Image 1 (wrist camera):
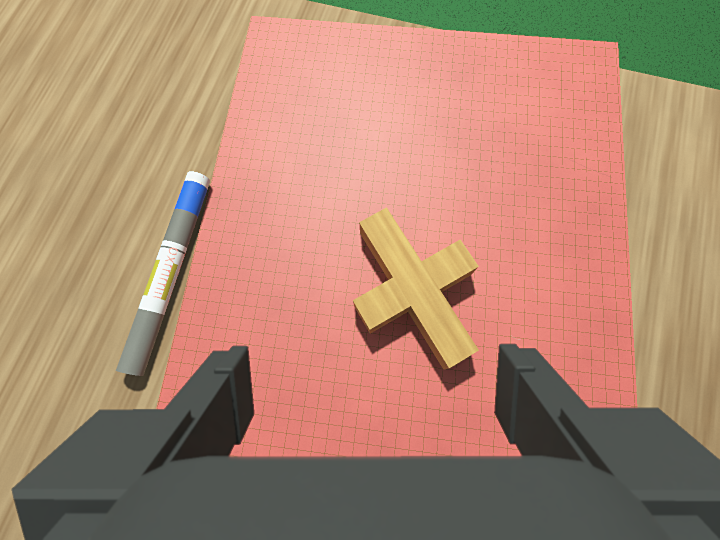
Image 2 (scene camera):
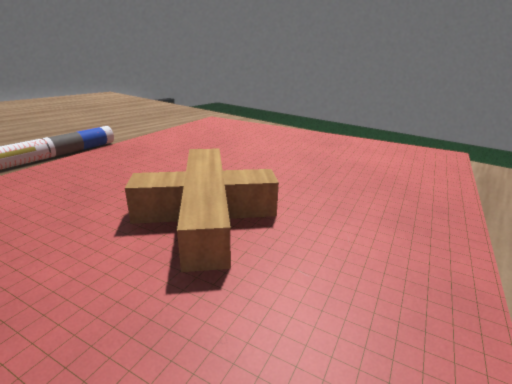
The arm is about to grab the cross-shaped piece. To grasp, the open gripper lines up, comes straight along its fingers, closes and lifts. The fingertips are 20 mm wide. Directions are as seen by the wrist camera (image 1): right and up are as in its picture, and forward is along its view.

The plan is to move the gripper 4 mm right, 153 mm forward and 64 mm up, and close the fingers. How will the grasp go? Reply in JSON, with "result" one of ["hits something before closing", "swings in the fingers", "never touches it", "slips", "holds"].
{"result": "holds"}
